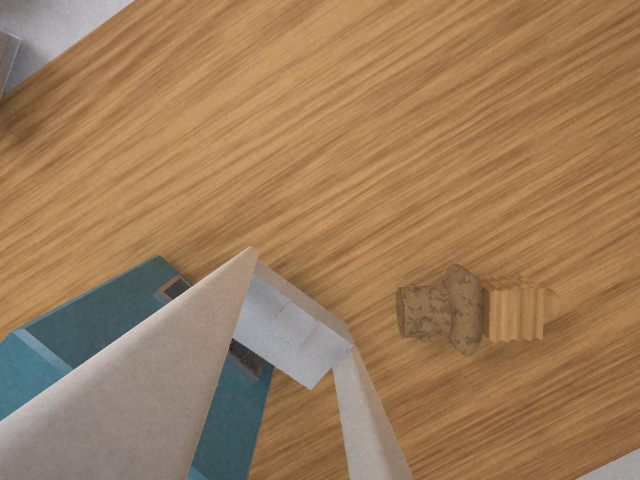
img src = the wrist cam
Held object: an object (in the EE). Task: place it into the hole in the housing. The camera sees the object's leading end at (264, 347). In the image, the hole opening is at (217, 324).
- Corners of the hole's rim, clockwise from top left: (163, 291), (180, 278), (263, 352), (256, 373)
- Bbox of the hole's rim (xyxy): [163, 278, 263, 373]
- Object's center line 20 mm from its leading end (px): (301, 304)
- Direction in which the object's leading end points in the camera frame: [-0.63, 0.76, 0.15]
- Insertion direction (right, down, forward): [-0.70, 0.70, 0.14]
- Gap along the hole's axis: 4.7 mm
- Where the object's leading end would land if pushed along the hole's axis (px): (255, 356)

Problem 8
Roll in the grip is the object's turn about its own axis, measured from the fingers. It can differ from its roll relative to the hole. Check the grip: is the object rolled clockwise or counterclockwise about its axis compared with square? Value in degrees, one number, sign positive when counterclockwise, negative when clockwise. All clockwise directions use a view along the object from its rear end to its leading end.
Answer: 0.0

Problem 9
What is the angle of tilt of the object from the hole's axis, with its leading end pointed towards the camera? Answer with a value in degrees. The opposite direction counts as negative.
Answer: -0.8

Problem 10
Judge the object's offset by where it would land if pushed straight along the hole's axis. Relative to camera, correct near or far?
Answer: Near

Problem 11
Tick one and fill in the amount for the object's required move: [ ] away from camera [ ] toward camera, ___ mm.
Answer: Toward camera, 3.4 mm

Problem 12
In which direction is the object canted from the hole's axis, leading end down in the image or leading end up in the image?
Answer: Down

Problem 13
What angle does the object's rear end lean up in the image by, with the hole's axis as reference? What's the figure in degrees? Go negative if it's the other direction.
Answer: 5.5

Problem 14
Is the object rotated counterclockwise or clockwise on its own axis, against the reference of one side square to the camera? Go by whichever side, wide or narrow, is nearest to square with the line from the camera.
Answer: Counterclockwise

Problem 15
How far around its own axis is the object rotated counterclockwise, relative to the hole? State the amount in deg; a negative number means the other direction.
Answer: 5.4

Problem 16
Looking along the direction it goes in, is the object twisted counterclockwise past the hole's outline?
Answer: Yes.
